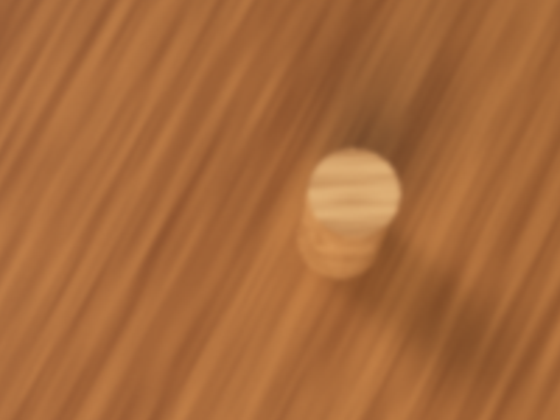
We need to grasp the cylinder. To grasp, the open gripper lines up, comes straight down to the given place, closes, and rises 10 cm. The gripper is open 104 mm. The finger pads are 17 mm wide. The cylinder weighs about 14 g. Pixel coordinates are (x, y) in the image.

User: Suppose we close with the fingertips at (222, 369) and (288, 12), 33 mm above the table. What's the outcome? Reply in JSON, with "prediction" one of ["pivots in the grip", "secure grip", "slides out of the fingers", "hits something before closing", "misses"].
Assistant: {"prediction": "misses"}
